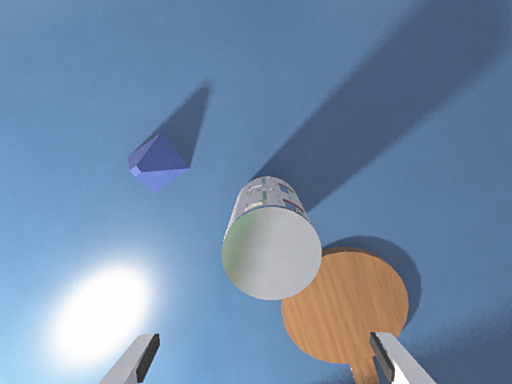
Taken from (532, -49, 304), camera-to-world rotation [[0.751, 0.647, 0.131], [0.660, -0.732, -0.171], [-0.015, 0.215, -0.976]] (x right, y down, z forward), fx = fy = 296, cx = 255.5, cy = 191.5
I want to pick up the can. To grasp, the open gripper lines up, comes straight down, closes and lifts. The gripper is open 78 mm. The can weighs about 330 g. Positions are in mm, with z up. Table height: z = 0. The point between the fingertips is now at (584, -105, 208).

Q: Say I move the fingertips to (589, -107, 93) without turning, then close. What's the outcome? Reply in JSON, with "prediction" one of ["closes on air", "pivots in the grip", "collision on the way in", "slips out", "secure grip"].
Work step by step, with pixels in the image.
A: Open fingertips: (214, 237) and (317, 236)
Their height above the table: 93 mm
Way in: clear.
The fingers overlap it by 29 mm from their tips.
Width at the pads: 65 mm
Once gripped, the pads press on it head-on.
Weight: about 330 g
Center of mass: (268, 225), 3 mm horizontally from the middle of where it's gripped
The pads can hold that.
Answer: {"prediction": "secure grip"}

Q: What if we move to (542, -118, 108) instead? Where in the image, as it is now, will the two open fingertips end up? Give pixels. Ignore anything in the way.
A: (148, 215) and (261, 213)

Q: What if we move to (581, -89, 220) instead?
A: (169, 327) and (413, 325)
